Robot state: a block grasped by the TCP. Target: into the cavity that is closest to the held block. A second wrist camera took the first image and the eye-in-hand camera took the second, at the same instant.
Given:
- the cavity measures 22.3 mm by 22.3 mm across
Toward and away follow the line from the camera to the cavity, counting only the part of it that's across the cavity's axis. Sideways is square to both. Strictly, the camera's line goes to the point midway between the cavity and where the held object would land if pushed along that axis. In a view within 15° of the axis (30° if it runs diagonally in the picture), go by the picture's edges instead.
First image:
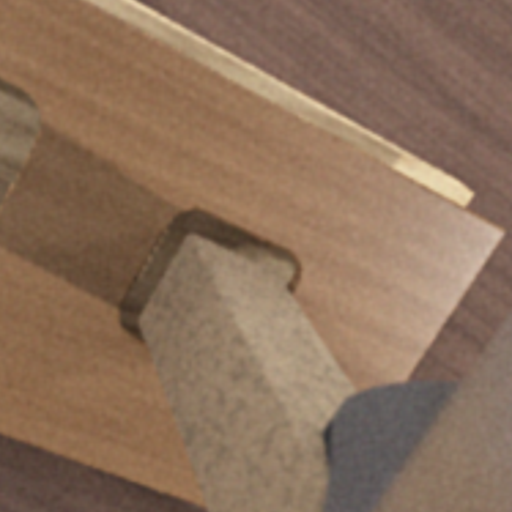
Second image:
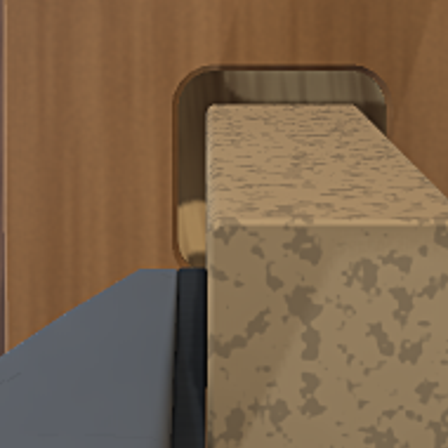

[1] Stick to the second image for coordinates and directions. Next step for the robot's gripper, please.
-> It's lined up and straight, so slide it straight in.
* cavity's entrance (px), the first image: (209, 295)
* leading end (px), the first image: (208, 297)
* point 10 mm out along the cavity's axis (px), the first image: (224, 325)
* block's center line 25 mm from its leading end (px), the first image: (250, 379)
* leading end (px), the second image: (282, 180)
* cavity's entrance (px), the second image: (282, 175)
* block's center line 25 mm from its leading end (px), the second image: (295, 217)
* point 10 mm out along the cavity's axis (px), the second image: (286, 188)
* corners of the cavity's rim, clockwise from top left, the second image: (178, 71), (386, 71), (386, 278), (178, 278)
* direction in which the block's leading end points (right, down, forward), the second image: [0.00, -0.03, 1.00]
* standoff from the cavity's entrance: 1.1 mm
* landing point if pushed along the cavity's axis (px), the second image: (282, 179)
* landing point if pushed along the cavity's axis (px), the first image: (206, 294)
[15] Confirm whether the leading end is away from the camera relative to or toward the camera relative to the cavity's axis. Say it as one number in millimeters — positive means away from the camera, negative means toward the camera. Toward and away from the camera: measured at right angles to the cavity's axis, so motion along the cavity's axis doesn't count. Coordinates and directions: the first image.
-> -0.4
